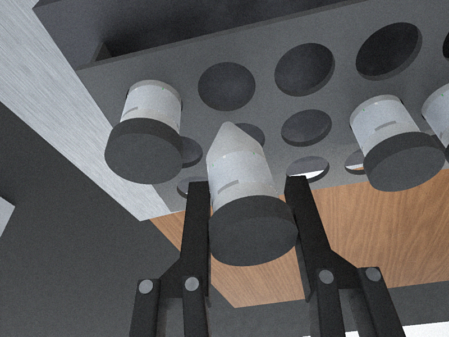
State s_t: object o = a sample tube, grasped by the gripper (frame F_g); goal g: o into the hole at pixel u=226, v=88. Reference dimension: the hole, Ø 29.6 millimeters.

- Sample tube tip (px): (227, 126)
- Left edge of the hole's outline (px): (197, 90)
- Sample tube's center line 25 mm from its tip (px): (234, 157)
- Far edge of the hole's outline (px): (228, 111)
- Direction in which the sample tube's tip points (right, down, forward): [-0.13, -0.70, 0.70]
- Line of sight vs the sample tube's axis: 38 degrees
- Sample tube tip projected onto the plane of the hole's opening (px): (227, 118)
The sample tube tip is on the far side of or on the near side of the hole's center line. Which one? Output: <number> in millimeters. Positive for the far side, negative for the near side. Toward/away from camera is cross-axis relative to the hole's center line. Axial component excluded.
19.7
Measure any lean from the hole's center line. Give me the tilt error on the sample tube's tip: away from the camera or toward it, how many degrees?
Away from the camera, 4°
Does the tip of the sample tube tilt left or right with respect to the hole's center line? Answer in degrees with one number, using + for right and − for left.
-6
